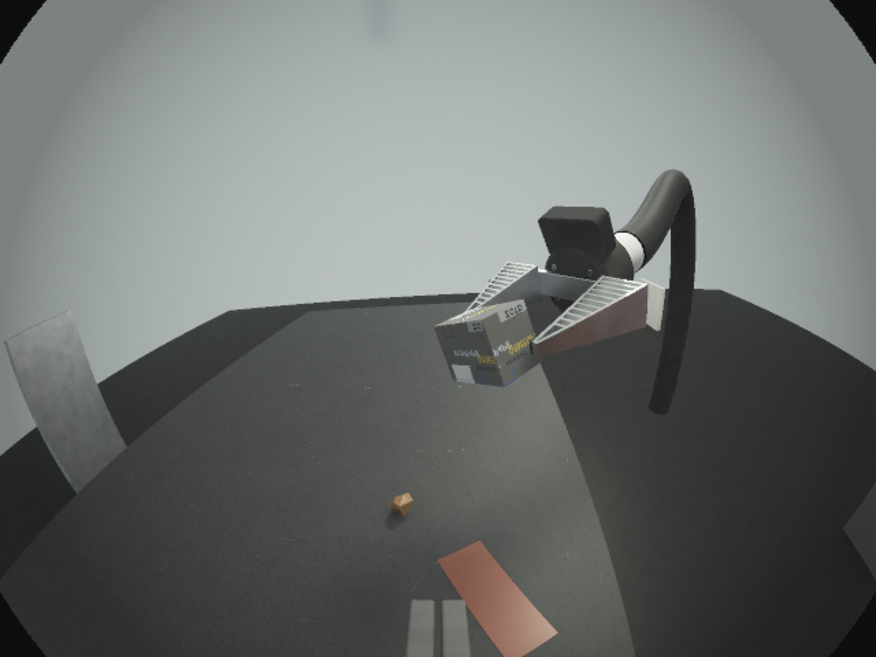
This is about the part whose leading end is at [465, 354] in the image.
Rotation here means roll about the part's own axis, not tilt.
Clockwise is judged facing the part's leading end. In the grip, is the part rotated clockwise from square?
No
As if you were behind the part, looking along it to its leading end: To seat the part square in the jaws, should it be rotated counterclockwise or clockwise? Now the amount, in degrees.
18 degrees counterclockwise
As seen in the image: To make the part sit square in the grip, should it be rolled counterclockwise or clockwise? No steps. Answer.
Clockwise
